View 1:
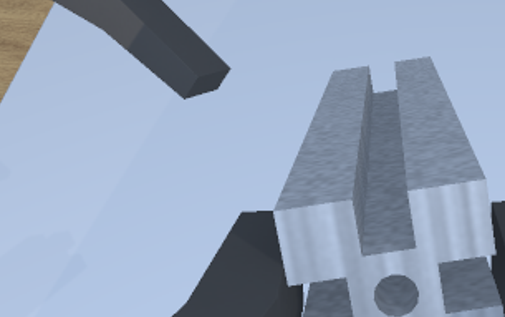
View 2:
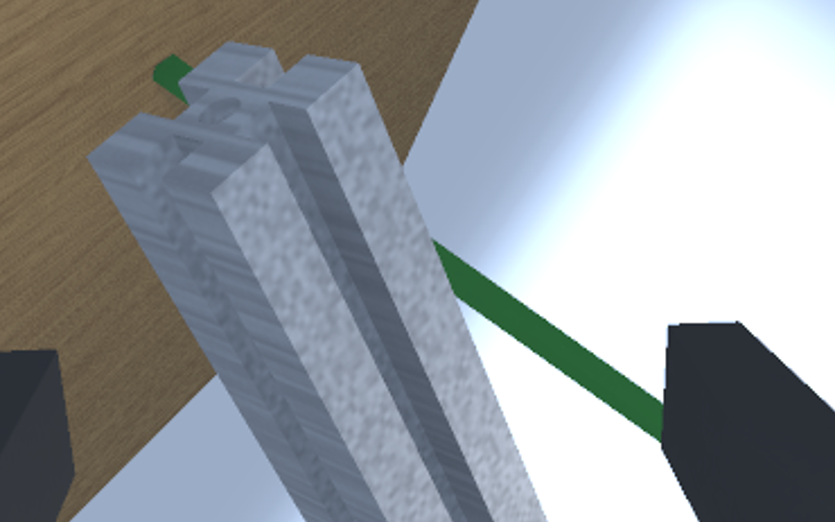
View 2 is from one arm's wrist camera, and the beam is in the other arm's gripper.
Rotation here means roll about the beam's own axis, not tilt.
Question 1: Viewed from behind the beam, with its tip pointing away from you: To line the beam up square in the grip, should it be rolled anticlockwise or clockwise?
clockwise
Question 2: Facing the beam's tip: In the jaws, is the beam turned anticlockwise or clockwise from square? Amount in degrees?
7 deg clockwise
